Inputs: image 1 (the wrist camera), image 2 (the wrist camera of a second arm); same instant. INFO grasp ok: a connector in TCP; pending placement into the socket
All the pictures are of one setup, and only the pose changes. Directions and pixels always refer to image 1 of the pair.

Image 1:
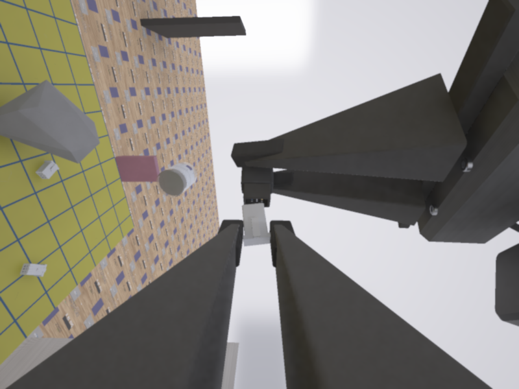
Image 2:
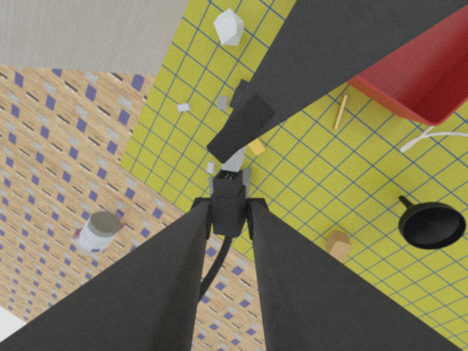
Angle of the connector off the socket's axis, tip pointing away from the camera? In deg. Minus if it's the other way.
4.8
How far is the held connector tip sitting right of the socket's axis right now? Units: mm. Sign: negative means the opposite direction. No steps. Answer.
-2.0
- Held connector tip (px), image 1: (252, 207)
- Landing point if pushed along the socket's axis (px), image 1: (252, 201)

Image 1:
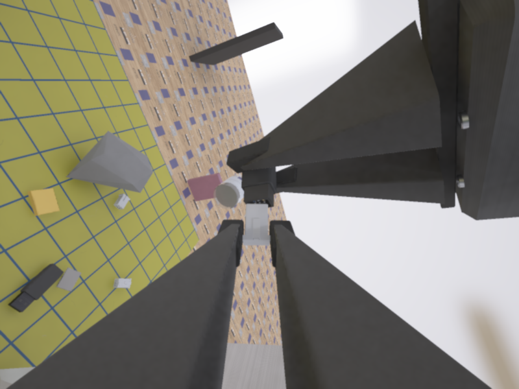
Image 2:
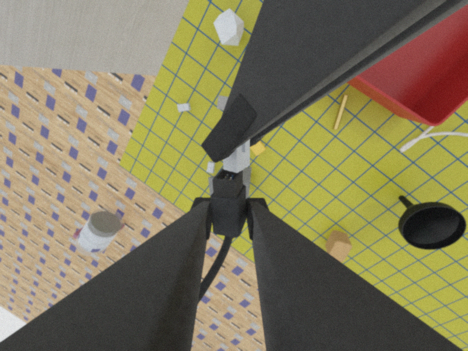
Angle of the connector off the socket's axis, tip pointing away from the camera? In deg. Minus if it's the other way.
0.0
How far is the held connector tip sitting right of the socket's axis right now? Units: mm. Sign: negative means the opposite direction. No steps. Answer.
-1.1
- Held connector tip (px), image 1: (256, 207)
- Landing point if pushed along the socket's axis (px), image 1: (257, 200)
